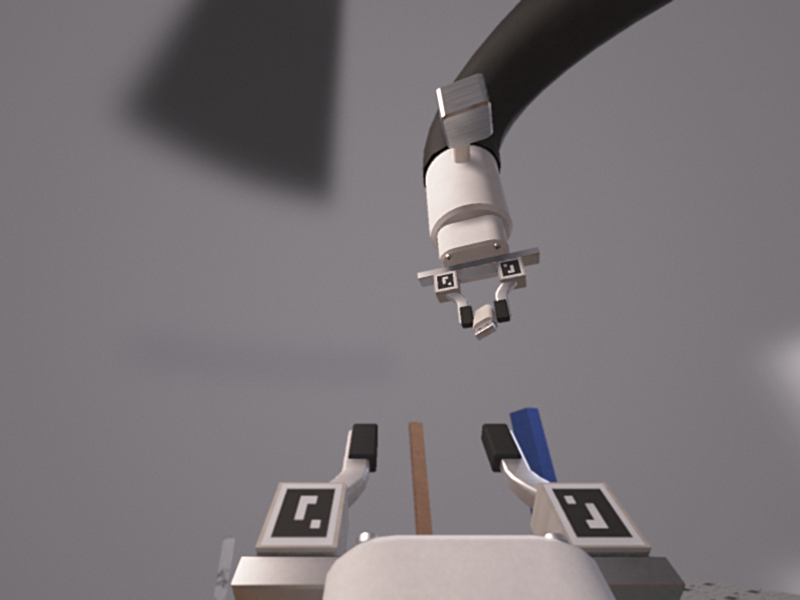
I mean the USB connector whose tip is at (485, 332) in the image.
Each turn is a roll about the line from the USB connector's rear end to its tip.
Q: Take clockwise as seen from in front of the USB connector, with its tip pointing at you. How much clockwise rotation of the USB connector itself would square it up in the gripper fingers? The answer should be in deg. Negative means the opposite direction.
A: 23
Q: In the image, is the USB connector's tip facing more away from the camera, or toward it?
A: toward
